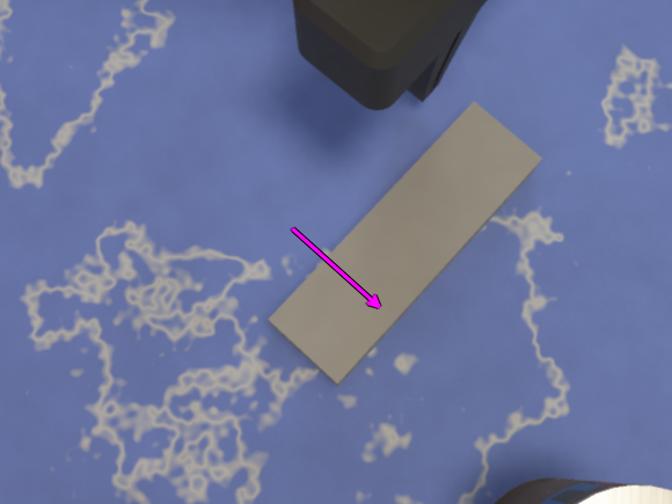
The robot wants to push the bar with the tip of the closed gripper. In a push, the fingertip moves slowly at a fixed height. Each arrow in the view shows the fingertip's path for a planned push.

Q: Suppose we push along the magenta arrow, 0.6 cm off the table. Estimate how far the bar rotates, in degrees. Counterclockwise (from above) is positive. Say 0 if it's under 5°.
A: 28
